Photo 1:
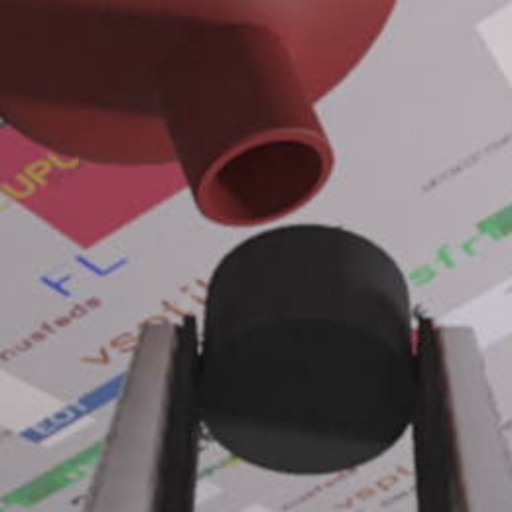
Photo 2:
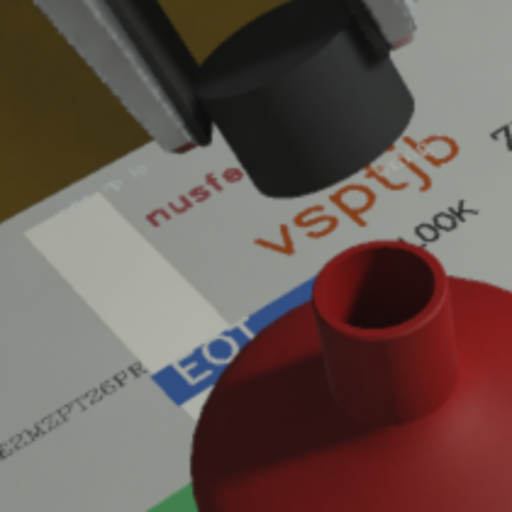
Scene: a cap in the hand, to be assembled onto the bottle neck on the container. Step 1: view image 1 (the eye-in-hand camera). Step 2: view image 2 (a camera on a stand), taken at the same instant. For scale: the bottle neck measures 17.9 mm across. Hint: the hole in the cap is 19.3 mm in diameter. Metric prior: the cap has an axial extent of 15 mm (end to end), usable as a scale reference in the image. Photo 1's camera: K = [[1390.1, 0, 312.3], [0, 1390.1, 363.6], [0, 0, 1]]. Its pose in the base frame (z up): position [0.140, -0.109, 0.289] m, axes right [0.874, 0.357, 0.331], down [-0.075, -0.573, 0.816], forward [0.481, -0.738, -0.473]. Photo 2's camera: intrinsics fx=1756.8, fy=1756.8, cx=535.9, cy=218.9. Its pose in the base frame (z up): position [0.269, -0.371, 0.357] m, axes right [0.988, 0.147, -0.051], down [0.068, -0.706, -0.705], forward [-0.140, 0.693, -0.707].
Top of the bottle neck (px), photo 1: (265, 181)
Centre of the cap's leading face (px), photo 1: (307, 303)
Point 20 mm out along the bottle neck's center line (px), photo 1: (321, 314)
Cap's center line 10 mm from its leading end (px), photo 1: (307, 365)
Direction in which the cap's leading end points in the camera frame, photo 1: [0.00, -0.68, 0.73]
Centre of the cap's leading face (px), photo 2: (335, 143)
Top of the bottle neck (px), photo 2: (379, 287)
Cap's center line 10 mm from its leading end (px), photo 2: (295, 78)
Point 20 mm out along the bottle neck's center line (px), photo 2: (360, 176)
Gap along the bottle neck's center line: 21.4 mm
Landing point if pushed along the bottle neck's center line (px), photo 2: (356, 261)
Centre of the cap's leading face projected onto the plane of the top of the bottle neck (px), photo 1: (247, 158)
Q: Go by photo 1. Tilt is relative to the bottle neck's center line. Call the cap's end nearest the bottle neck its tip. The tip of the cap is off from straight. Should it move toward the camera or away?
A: toward
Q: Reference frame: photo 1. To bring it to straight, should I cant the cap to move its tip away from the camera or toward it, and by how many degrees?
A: Tip toward the camera, 21°
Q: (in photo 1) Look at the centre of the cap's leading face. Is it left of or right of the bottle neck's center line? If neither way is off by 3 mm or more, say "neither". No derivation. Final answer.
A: neither
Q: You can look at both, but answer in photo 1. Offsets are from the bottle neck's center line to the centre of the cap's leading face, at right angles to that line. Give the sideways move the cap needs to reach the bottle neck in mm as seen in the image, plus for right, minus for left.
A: +0.9 mm
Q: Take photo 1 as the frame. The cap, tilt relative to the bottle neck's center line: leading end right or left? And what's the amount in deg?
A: 15 degrees right
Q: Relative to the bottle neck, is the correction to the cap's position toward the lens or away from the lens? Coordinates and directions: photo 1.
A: Away from the lens
